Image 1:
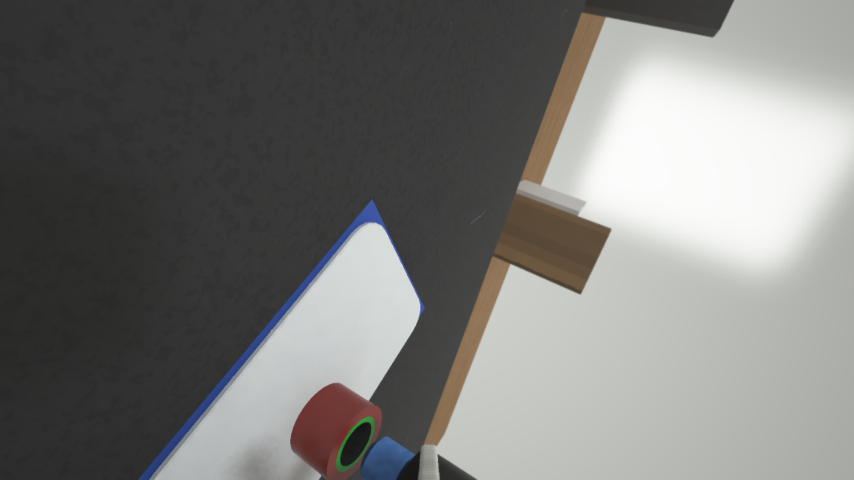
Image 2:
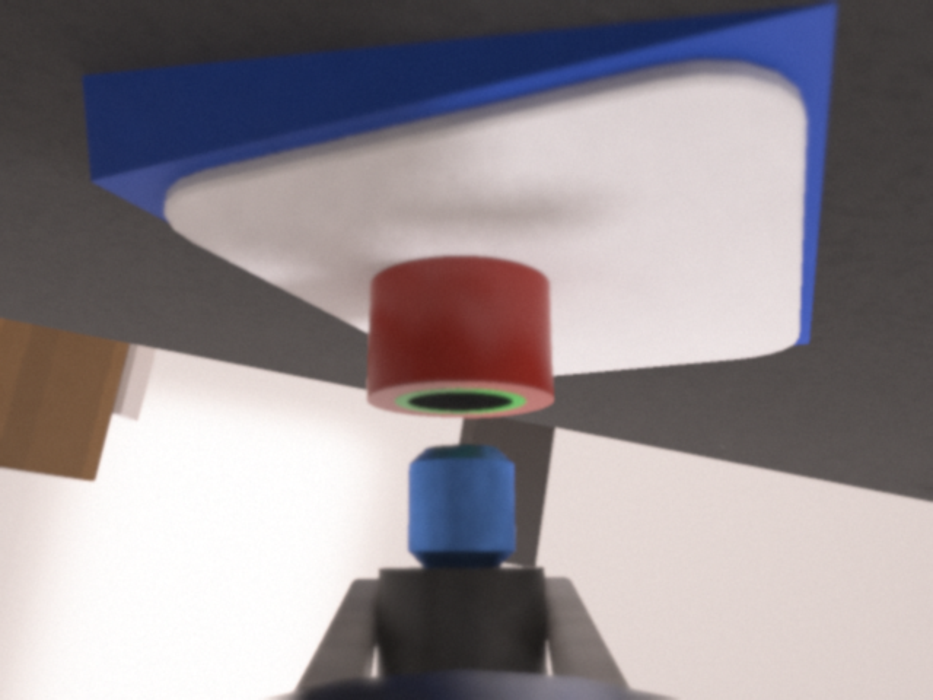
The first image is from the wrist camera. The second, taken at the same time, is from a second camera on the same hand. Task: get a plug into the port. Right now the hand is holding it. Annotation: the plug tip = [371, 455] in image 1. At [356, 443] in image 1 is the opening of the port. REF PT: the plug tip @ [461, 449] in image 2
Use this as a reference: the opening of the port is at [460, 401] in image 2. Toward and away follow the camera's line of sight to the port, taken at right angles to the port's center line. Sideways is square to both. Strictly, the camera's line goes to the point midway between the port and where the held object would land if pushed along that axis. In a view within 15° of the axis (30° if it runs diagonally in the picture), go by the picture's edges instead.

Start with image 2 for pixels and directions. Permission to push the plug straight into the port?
Yes. It's lined up and straight, so slide it straight in.
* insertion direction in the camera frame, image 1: [-0.83, -0.28, 0.49]
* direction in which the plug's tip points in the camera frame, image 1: [-0.83, -0.28, 0.49]
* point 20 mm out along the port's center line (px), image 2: [460, 567]
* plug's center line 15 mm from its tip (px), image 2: [461, 576]
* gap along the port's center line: 6.0 mm
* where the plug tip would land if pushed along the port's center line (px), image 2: [461, 401]
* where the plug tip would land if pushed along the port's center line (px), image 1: [355, 444]
